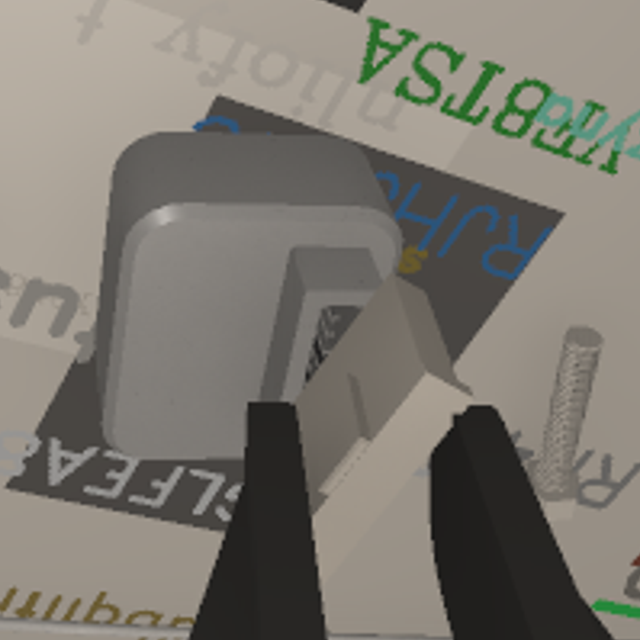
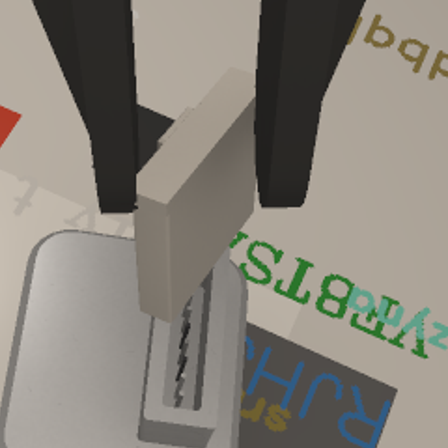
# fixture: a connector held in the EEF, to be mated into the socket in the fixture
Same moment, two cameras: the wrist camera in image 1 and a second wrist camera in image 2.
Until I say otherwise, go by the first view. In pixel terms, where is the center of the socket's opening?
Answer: (324, 384)
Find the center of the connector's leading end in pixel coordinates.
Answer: (346, 363)
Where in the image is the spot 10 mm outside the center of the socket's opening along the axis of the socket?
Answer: (342, 442)
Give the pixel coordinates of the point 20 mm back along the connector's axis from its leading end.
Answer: (368, 463)
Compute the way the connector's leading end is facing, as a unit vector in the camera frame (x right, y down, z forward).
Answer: [0.01, -0.34, 0.94]
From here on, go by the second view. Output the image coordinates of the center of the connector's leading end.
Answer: (199, 259)
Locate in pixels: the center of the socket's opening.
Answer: (189, 328)
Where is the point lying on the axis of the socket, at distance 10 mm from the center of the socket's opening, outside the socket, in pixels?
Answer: (199, 294)
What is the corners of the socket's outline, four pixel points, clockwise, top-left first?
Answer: (178, 251), (214, 256), (200, 411), (161, 405)
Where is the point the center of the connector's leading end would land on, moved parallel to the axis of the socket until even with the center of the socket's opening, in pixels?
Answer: (193, 278)
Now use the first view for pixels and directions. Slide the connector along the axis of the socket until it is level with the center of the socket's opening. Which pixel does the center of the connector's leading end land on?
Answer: (336, 333)
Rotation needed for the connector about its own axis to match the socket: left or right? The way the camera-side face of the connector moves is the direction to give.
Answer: left
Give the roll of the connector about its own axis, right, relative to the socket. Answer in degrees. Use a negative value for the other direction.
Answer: 25
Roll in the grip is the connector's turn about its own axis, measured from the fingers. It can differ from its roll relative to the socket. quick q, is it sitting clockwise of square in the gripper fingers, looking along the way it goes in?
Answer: yes
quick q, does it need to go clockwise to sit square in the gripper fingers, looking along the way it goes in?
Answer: no
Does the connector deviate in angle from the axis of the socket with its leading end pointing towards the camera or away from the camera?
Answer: away
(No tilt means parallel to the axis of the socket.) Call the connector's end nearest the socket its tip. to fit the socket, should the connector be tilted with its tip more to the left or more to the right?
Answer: left
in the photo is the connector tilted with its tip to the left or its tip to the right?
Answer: right
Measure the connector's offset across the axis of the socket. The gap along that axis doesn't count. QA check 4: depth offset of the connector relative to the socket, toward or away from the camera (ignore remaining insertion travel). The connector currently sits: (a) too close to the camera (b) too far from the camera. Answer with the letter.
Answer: a
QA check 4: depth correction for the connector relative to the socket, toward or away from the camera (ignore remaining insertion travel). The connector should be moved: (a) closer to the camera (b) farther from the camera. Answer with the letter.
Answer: b
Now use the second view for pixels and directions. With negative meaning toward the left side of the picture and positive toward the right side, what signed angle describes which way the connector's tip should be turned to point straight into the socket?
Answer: -11°
